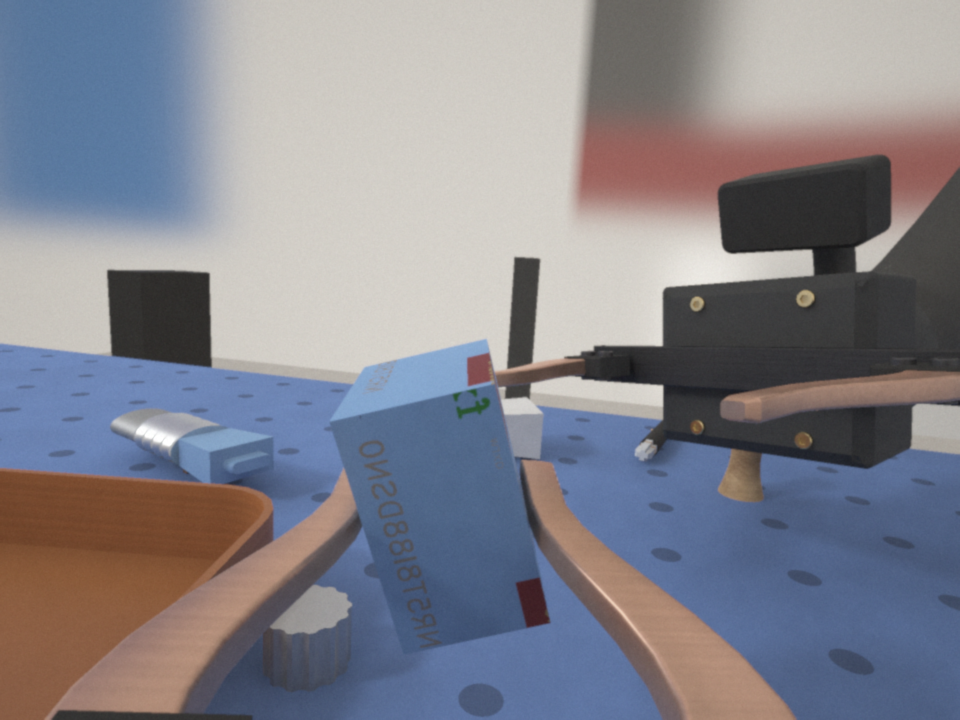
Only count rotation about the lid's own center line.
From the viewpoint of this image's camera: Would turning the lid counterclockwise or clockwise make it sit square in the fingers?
Clockwise
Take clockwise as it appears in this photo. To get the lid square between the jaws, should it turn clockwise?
Yes
